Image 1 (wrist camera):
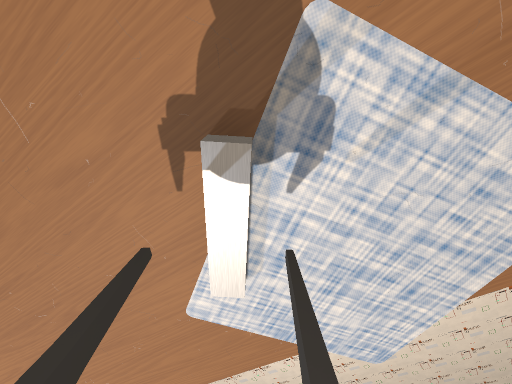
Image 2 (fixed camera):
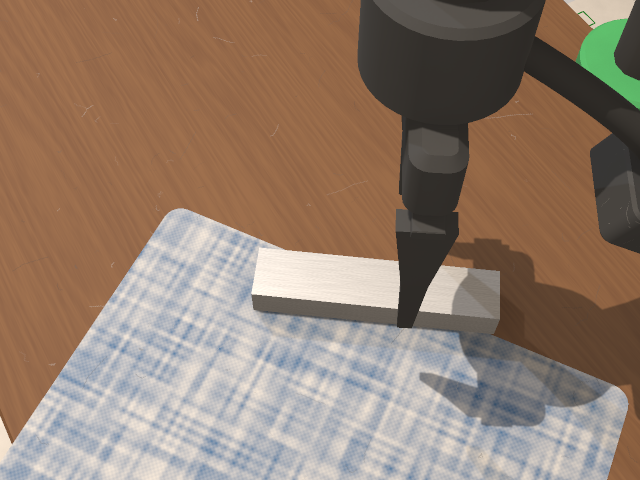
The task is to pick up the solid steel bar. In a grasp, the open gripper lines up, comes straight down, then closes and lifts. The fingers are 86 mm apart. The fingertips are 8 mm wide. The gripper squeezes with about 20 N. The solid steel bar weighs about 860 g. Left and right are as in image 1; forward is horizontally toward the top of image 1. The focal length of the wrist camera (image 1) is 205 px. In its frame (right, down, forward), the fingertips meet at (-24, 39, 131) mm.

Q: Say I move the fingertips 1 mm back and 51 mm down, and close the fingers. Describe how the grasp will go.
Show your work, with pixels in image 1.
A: Open fingertips: (179, 210) and (278, 211)
Their height above the table: 5 mm
Way in: clear.
The fingers overlap it by 16 mm from their tips.
Width at the pads: 33 mm
Once gripped, the pads press on it head-on.
Weight: about 860 g
Center of mass: (228, 227), 14 mm horizontally from the middle of where it's gripped
The pads can hold that.
Answer: It's held firmly, and lifts cleanly.

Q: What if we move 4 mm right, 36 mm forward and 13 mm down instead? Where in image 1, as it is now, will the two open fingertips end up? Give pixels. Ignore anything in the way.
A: (153, 191) and (293, 193)
